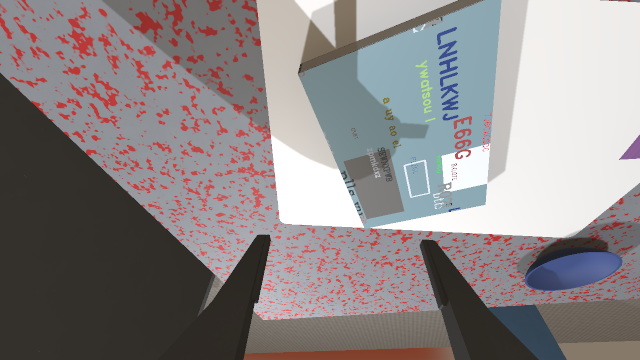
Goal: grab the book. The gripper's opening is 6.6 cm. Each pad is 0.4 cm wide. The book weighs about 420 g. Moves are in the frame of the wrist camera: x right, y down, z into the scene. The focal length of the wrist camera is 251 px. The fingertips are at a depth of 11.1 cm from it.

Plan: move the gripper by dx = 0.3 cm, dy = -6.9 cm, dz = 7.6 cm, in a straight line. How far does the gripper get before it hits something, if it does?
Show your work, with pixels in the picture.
Path of the gripper's tip: (345, 239) to (339, 122)
Height above the table: 14.0 cm to 3.7 cm
Nothing is in the way.
Answer: All the way

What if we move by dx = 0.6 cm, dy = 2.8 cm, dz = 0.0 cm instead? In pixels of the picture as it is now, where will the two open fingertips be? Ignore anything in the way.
(283, 300) and (433, 306)

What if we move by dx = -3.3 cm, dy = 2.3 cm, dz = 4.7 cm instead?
(233, 257) and (338, 260)

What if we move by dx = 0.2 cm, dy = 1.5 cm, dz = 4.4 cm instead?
(287, 245) and (394, 248)

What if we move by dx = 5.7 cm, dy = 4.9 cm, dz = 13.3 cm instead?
(355, 256) and (424, 258)
